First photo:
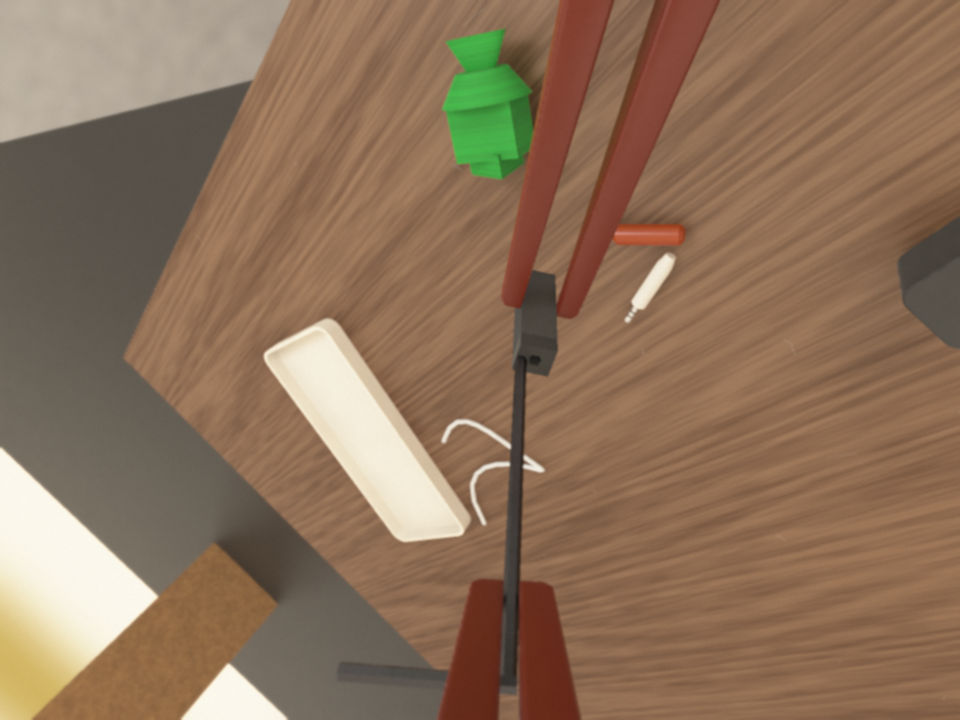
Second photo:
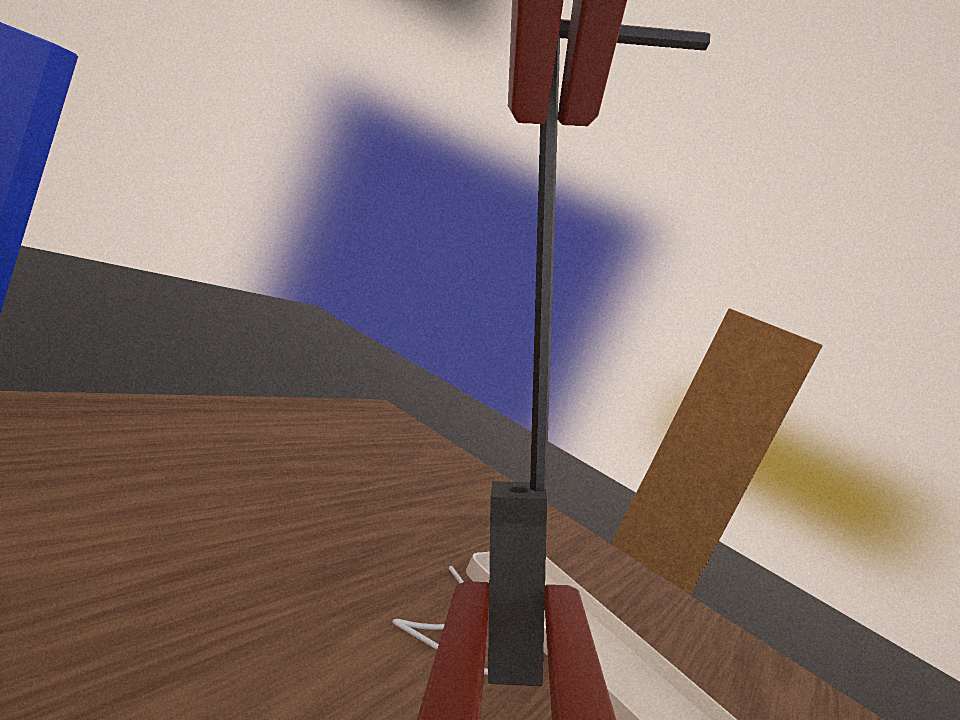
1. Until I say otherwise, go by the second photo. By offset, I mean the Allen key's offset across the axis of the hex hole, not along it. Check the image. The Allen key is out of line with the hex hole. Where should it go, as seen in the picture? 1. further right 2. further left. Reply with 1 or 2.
2
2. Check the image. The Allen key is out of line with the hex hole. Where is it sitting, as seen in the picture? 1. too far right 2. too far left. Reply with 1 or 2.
1
